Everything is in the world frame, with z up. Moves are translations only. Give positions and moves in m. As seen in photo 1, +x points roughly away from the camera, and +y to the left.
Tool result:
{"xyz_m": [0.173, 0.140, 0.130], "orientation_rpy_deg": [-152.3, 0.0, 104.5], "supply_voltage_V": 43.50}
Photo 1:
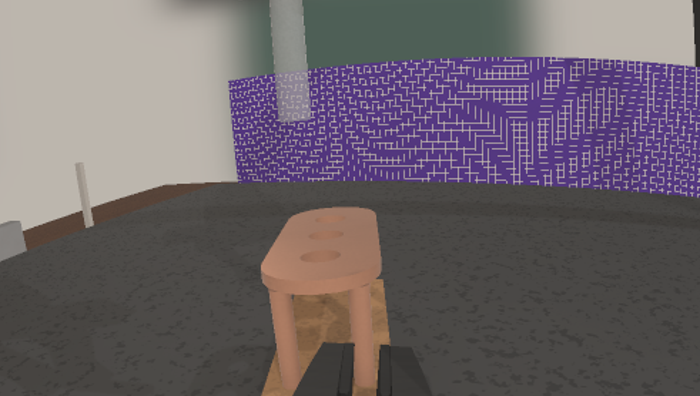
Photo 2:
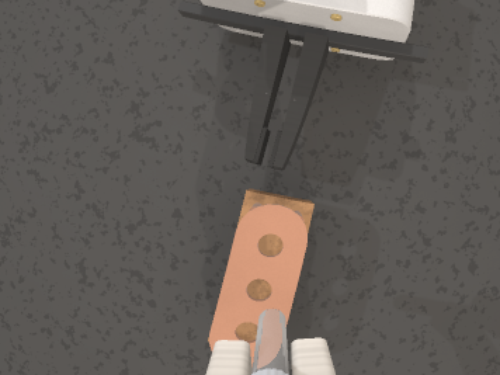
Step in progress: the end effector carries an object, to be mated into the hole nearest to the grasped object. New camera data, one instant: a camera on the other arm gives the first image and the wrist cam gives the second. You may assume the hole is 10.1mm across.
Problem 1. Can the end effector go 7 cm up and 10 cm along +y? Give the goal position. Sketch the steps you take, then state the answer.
Now at [0.173, 0.140, 0.130]
Move by [0.000, 0.100, 0.070]
x: 0.173 + 0.000 = 0.173
y: 0.140 + 0.100 = 0.240
z: 0.130 + 0.070 = 0.200
Answer: [0.173, 0.240, 0.200]
